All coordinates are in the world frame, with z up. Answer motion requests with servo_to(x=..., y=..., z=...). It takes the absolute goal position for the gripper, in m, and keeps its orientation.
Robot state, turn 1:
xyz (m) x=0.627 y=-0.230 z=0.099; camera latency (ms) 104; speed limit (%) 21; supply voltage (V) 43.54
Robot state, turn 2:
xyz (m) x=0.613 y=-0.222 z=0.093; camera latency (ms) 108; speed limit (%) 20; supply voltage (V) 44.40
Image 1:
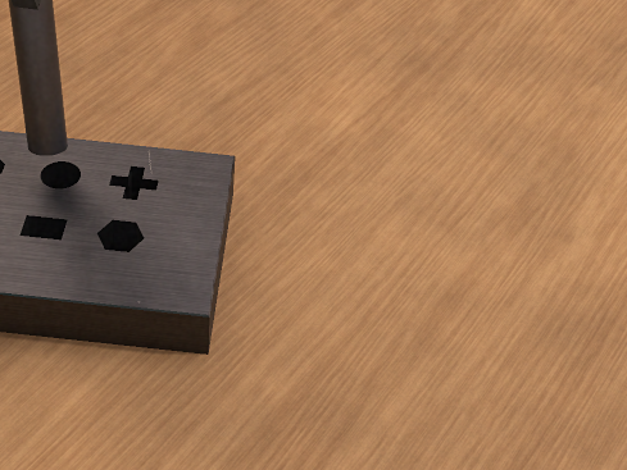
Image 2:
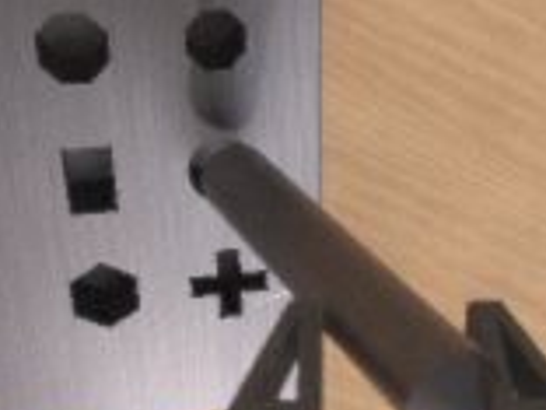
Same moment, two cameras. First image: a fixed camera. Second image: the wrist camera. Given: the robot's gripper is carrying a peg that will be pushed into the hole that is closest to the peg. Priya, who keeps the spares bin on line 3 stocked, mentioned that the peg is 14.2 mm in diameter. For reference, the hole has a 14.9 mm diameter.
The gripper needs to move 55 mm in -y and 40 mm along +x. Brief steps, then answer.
Now at x=0.613 y=-0.222 z=0.093
Move by x=0.040 y=-0.055 z=0.000
x: 0.613 + 0.040 = 0.653
y: -0.222 - 0.055 = -0.277
z: 0.093 + 0.000 = 0.093
Answer: servo_to(x=0.653, y=-0.277, z=0.093)
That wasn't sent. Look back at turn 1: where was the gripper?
x=0.627 y=-0.230 z=0.099
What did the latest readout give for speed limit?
20%
